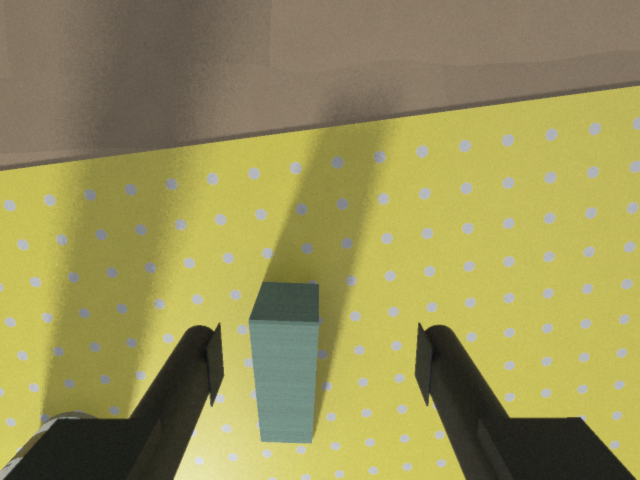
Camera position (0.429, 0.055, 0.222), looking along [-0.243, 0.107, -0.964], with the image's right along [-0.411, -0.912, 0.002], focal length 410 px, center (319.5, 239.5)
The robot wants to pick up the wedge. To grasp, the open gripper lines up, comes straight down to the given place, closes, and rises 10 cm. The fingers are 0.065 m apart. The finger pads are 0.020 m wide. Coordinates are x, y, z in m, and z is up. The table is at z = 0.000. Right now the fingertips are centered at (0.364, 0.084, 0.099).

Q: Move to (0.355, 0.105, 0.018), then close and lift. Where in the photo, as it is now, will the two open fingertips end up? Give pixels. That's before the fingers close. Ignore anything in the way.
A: (231, 297) and (352, 297)

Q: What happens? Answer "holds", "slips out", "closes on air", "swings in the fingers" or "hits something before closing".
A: holds
